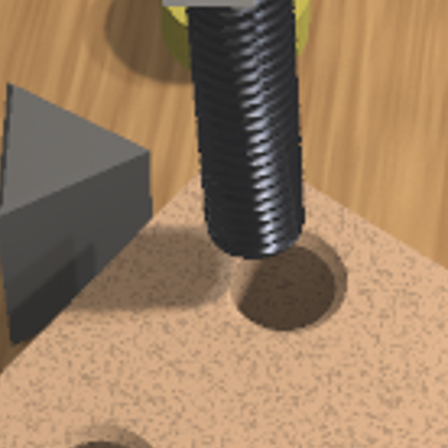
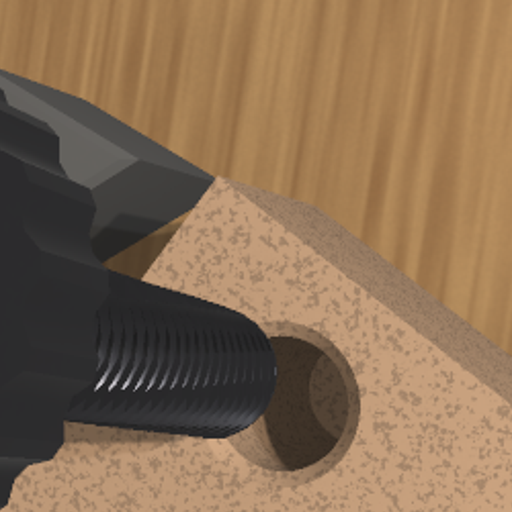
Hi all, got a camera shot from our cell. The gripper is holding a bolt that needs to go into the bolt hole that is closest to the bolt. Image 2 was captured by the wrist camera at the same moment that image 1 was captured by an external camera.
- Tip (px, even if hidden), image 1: (255, 224)

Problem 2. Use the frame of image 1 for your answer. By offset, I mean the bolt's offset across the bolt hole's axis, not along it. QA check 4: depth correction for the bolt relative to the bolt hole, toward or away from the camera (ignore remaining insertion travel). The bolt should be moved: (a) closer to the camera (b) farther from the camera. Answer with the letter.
a

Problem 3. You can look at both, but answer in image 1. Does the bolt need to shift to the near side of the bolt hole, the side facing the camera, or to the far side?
near
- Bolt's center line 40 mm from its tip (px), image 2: (62, 340)
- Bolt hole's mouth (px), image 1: (283, 279)
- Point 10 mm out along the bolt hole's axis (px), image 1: (285, 244)
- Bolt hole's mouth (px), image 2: (277, 404)

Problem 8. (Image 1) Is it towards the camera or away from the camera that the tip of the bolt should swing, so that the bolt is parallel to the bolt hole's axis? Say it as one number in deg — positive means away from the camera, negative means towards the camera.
6

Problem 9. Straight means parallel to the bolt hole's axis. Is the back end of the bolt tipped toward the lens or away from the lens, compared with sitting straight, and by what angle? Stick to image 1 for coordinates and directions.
Away from the lens, 6°

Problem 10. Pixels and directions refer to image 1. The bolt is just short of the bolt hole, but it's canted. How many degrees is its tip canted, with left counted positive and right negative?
-5°

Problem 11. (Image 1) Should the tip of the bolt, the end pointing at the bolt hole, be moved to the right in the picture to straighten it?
No
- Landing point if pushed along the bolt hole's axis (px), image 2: (241, 371)
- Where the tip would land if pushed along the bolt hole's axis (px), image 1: (253, 259)

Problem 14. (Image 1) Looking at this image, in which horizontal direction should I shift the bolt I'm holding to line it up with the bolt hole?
To the right.

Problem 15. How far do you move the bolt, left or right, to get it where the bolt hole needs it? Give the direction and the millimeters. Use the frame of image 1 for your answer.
5 mm right
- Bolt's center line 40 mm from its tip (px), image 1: (242, 40)
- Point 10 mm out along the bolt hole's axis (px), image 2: (254, 407)
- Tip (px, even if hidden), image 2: (218, 373)
